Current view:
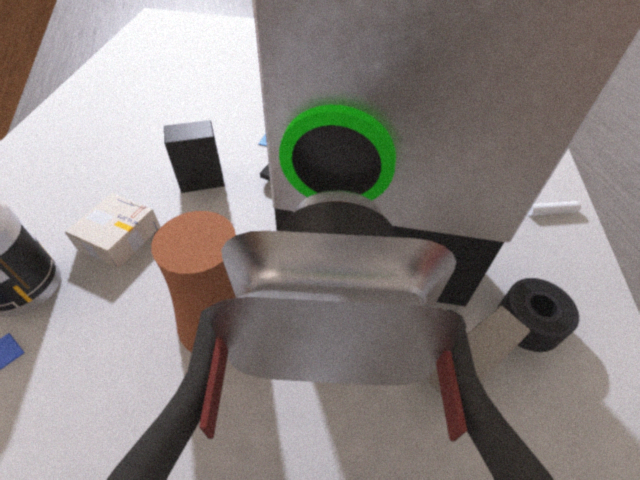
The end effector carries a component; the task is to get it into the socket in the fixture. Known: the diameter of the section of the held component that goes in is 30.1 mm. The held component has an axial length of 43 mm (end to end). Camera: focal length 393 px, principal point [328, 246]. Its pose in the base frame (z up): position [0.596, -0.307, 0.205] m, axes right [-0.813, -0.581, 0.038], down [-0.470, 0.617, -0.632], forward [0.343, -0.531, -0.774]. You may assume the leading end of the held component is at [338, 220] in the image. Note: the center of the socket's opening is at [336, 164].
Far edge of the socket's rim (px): [329, 197]
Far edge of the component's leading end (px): [331, 245]
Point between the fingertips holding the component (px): [332, 313]
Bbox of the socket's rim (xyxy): [291, 125, 381, 198]
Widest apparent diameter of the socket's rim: 91 px
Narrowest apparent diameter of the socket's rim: 72 px
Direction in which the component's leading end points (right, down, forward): [0.04, -0.82, 0.57]
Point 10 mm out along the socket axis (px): [331, 183]
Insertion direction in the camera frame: [0.16, -0.76, 0.63]
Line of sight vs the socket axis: 39 degrees
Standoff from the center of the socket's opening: 23 mm
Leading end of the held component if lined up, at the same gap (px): [325, 210]
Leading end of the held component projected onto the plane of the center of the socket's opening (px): [347, 174]

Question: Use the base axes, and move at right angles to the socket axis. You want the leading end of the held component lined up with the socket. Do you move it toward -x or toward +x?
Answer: +x

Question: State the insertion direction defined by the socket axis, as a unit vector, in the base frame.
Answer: [0.44, -0.90, 0.00]

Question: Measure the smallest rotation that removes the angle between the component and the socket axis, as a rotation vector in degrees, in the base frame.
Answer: [4, 2, -7]

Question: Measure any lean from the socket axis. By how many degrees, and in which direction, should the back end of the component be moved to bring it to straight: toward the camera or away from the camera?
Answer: 4°, toward the camera

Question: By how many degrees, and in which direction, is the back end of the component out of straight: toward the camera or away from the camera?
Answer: 4°, away from the camera

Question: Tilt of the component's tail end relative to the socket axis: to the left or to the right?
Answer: Right

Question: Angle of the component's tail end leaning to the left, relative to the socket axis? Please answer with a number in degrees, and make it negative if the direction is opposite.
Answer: -7

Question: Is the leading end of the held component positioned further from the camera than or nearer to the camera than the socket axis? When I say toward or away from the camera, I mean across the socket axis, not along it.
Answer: Further

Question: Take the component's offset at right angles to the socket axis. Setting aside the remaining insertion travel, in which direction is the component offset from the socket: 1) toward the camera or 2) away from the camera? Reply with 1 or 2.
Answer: 2
